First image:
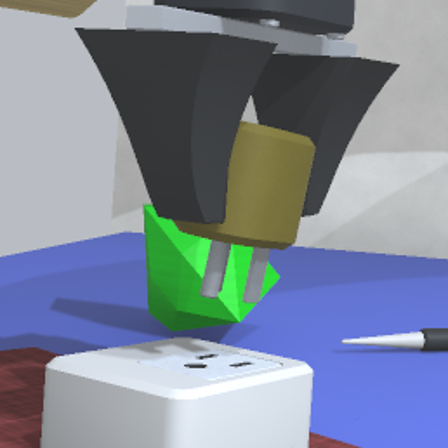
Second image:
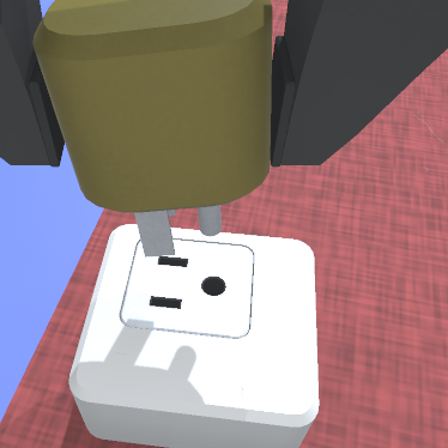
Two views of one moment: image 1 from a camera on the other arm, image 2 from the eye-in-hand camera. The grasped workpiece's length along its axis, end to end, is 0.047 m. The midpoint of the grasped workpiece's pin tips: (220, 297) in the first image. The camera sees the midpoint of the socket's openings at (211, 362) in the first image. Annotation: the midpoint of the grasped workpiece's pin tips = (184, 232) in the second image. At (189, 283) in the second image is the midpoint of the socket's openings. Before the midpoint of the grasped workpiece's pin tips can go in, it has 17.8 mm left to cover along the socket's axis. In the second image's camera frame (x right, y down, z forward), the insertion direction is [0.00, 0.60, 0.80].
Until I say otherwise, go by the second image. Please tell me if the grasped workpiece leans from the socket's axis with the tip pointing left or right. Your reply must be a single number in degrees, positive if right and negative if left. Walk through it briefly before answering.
Tip at (184, 232)
30 mm back along its center line: (165, 106)
If it were straight, that would be at (184, 115)
The difference has a component of 19.5 px left
At about 5.75 px/mm, that's 19.5 / 5.75 = 3.4 mm
Its upper end leans asin(3.4 / 30) = 7° that way, so its tip points right
Answer: 7
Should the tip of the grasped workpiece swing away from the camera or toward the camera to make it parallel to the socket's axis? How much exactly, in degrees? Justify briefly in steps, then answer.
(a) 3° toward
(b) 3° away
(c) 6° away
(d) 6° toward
If it were straight, the grasped workpiece would be seen about 42° from end-on
It's seen about 48° from end-on
Its upper end leans 48 - 42 = 6° away from the camera, so its tip points toward the camera
Answer: c
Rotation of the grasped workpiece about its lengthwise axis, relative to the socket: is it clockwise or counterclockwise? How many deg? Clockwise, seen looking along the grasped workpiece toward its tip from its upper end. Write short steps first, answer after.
Across its tip, its midline runs from (147, 235) to (221, 229)
Matched to the socket, that would run from (148, 232) to (221, 232)
So it's rolled about 7° counterclockwise
Answer: Counterclockwise, 7°
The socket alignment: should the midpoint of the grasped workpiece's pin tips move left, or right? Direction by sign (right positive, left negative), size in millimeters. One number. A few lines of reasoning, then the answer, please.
Tip at (184, 232), socket at (189, 283)
Gap along the axis ≈ 17.8 mm
Pushed straight in, it lands at (184, 280)
Its miss has a component of 5.6 px left
Scale that way ≈ 4.04 px/mm
Offset = 5.6 / 4.04 = 1.4 mm
Answer: 1.4
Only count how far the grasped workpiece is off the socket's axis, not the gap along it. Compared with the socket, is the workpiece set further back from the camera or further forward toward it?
Further back
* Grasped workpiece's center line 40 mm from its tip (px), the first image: (252, 152)
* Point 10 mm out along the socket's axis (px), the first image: (213, 326)
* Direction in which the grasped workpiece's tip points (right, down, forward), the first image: [-0.21, 0.98, -0.05]
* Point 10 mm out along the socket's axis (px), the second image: (190, 257)
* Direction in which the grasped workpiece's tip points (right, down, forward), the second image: [0.11, 0.67, 0.73]
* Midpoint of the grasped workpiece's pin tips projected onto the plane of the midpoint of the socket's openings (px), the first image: (216, 362)
